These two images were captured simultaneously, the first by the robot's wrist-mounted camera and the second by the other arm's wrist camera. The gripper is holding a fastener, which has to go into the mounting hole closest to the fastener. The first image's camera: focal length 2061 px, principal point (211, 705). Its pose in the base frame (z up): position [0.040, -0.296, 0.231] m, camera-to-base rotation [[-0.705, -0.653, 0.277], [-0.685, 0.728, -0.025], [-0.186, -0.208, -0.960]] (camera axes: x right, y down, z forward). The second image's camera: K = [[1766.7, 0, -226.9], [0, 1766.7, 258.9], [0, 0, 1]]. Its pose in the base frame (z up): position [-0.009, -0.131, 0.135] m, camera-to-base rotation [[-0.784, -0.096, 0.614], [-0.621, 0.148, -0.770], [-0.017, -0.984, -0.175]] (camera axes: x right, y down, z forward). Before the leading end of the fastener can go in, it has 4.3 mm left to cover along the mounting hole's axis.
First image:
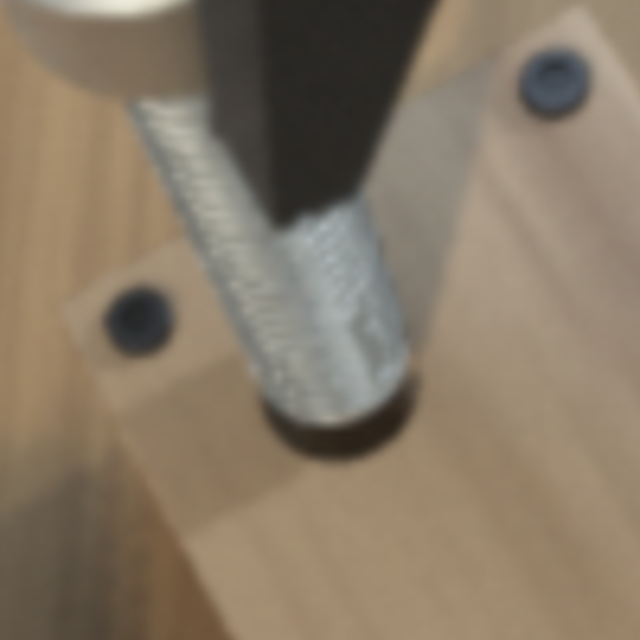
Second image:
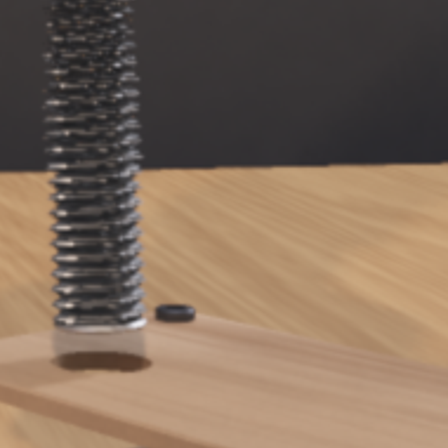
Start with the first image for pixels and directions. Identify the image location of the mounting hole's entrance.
(339, 385)
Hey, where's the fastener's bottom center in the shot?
(331, 353)
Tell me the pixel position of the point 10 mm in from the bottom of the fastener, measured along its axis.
(308, 293)
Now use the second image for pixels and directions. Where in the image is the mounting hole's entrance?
(101, 362)
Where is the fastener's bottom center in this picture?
(99, 327)
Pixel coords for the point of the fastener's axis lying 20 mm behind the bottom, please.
(93, 168)
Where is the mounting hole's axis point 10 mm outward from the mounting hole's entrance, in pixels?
(102, 283)
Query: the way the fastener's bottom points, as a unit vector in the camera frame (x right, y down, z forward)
[0.06, 0.99, 0.12]
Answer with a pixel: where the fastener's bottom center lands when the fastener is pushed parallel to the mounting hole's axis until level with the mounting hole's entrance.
(99, 360)
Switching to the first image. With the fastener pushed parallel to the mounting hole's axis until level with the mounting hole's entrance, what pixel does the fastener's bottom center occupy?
(339, 374)
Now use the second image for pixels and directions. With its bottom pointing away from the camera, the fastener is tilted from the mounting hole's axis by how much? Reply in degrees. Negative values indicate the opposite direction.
-2.7
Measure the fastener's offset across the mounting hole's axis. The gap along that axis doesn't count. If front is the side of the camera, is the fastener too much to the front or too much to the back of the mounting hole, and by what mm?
Too much to the back, 1 mm.
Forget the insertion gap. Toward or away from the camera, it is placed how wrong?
Too far away from the camera
